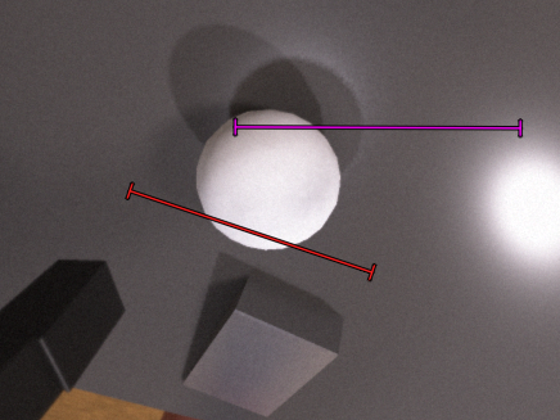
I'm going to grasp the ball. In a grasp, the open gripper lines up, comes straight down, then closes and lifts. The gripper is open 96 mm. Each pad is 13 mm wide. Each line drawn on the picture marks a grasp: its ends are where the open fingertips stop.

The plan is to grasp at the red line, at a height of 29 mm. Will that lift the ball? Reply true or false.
false
